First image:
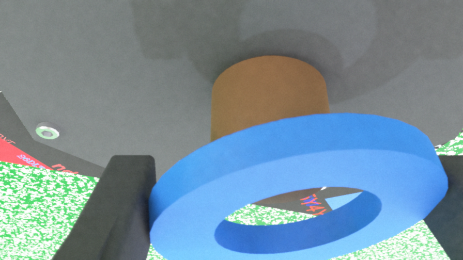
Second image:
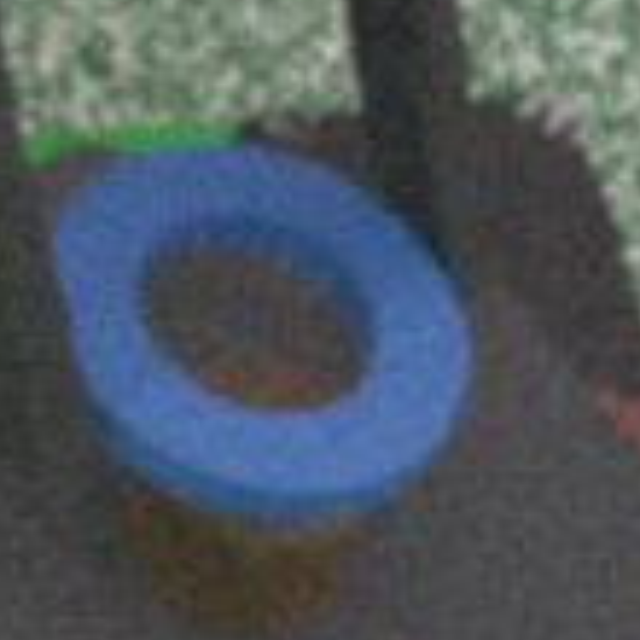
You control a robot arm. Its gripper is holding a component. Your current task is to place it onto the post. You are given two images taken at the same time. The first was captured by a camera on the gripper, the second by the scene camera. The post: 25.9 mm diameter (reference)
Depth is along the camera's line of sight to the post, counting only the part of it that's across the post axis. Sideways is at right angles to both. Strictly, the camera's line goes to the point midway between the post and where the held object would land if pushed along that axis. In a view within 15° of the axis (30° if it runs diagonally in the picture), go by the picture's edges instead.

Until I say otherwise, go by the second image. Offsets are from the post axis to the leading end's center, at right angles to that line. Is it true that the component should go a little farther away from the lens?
No
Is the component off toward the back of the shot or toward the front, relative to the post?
Toward the back
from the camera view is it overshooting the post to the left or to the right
to the left
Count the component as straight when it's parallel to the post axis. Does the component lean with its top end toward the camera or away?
away
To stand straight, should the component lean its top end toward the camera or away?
toward
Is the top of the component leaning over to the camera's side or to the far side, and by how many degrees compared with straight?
To the far side, 6 degrees.
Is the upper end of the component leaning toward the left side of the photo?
No
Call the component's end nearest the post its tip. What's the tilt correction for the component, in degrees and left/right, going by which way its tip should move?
6° right
